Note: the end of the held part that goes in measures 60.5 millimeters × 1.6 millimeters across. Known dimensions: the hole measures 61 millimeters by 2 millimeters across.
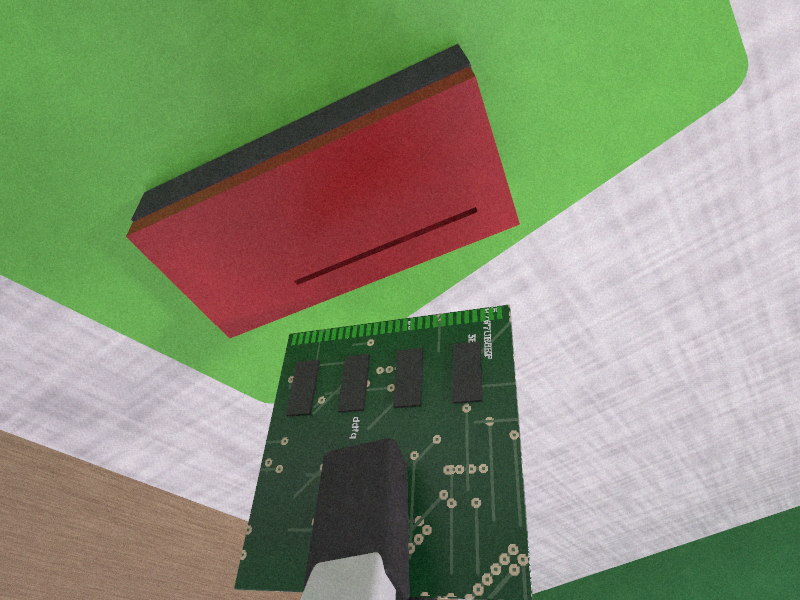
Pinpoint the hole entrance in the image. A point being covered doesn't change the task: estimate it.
[382, 247]
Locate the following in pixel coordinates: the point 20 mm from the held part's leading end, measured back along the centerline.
[387, 392]
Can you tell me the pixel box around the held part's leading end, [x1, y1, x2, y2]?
[292, 304, 506, 335]
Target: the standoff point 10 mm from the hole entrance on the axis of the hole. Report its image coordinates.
[385, 268]
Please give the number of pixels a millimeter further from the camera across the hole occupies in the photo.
2.6
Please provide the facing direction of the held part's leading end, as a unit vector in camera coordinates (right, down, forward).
[0.06, -0.82, 0.57]
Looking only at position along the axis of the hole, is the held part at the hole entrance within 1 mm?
no
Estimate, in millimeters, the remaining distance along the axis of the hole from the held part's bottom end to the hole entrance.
32 mm
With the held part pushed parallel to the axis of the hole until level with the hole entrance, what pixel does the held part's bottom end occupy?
[382, 247]
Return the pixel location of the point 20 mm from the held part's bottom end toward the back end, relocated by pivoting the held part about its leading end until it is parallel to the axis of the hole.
[401, 382]
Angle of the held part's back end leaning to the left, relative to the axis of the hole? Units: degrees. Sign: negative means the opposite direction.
+11
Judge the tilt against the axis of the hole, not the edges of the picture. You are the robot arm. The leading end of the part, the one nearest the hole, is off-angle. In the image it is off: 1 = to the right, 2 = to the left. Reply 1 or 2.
1
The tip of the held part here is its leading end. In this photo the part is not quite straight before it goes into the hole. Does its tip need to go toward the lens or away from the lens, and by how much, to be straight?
Away from the lens, 11°
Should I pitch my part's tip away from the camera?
Yes.
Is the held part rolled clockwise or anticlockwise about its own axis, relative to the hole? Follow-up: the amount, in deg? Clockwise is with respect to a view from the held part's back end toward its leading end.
3° clockwise
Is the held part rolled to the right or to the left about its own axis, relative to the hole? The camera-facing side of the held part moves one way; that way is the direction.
right
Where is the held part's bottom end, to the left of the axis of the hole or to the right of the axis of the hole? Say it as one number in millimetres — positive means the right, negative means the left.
0
